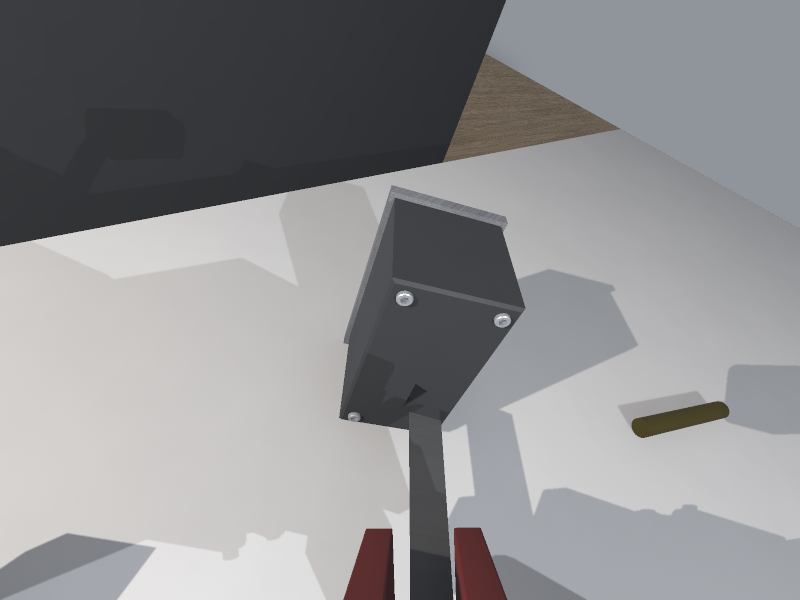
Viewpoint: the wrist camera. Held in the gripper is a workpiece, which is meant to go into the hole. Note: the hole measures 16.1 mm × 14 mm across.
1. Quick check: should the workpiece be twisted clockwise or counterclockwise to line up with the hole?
clockwise
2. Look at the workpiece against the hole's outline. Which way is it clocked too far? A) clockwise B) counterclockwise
B
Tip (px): (420, 421)
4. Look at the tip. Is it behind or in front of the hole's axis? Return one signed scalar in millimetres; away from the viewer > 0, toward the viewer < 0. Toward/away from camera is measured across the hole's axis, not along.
0.4
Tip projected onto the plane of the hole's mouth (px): (419, 398)
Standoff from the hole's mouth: 10.0 mm
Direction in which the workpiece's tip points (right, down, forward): [0.01, -0.69, 0.72]
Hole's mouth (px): (420, 397)
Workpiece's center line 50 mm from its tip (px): (424, 579)
